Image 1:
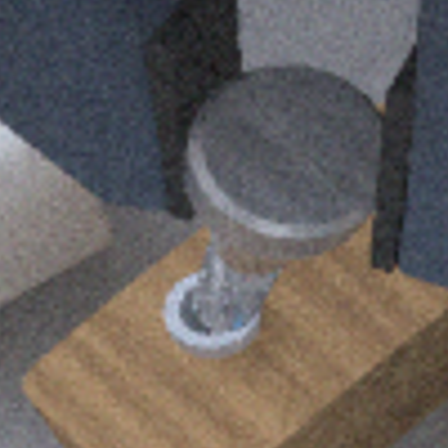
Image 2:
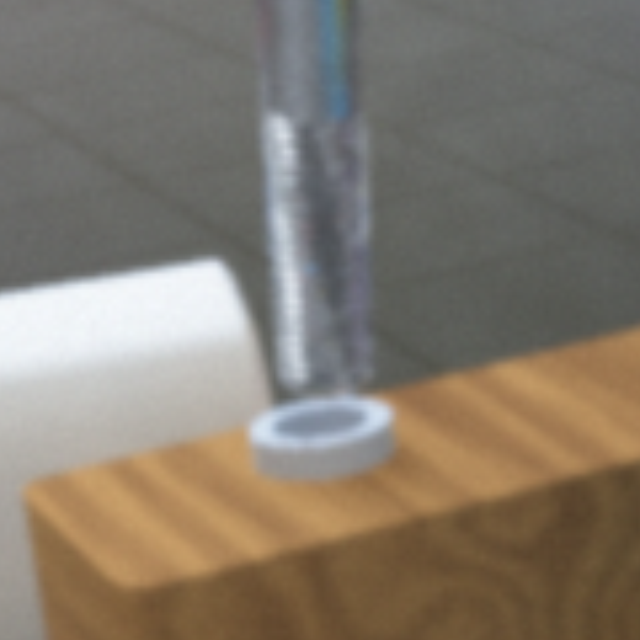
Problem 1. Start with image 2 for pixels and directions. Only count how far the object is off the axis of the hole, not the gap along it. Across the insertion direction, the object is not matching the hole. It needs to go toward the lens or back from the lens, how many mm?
Back from the lens, 3.2 mm.
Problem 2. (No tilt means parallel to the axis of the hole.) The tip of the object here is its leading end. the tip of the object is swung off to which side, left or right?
left
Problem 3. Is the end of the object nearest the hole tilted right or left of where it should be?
left
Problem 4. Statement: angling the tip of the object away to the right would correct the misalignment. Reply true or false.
true
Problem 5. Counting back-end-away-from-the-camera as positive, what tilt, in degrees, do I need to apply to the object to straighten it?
20 degrees
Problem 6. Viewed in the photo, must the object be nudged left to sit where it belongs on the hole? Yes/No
Yes
